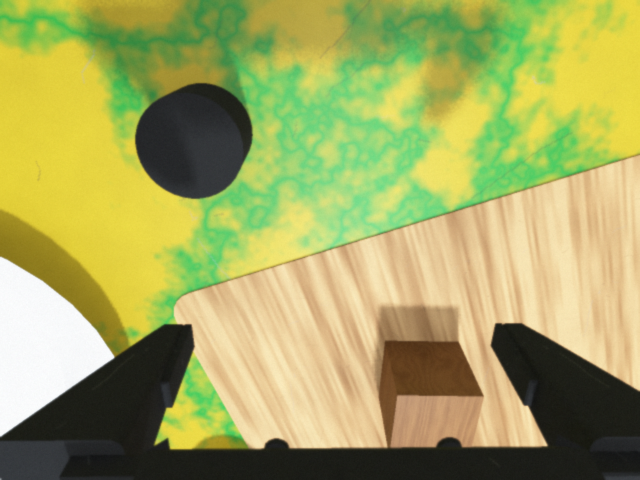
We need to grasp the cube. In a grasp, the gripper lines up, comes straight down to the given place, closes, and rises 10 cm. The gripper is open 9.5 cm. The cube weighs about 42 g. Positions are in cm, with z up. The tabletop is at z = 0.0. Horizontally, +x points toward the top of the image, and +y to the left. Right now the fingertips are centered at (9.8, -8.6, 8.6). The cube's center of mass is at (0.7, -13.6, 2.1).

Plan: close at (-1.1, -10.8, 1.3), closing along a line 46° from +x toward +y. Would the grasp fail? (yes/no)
yes
